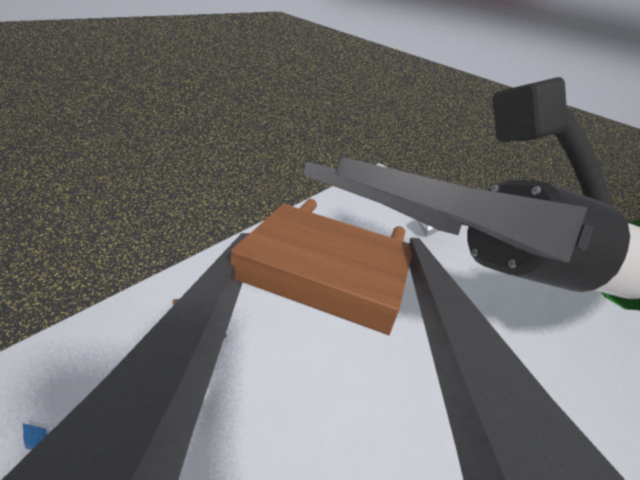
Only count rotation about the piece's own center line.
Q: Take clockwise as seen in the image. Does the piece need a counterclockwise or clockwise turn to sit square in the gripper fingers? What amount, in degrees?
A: counterclockwise, 11°

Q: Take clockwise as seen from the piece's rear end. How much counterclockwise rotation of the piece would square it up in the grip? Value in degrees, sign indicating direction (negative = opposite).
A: 11
